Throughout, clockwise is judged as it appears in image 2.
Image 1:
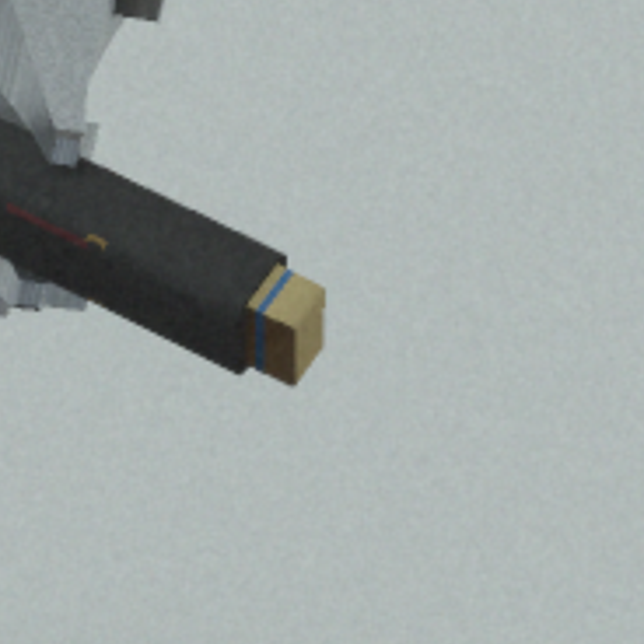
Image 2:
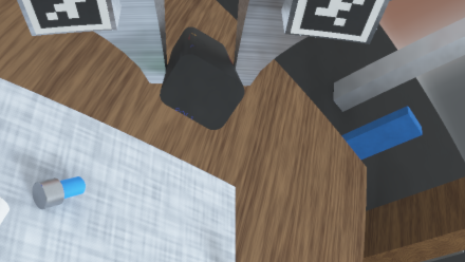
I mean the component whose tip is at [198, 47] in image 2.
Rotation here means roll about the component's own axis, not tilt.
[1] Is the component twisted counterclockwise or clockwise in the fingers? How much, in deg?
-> Clockwise, 30°
